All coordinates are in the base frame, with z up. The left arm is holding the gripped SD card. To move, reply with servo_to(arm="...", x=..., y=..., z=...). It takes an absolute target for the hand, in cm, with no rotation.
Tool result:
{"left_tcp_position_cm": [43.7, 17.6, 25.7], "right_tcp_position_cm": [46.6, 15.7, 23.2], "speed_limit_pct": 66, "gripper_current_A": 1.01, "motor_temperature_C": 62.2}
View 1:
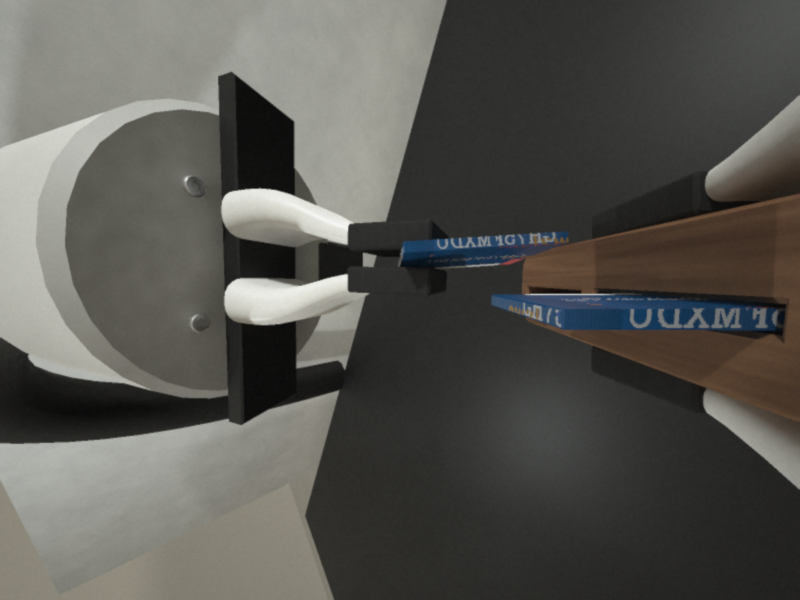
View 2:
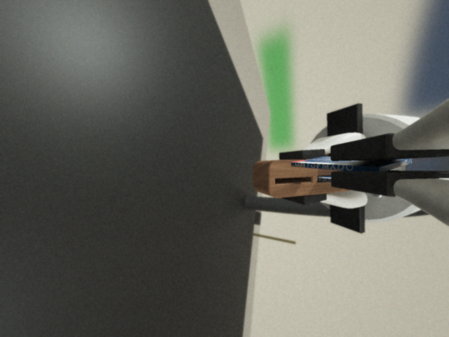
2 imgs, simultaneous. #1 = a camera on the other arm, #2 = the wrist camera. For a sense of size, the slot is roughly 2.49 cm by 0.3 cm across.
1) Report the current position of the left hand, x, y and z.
[43.7, 17.6, 25.7]

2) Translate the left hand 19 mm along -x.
servo_to(arm="left", x=41.8, y=17.6, z=25.7)
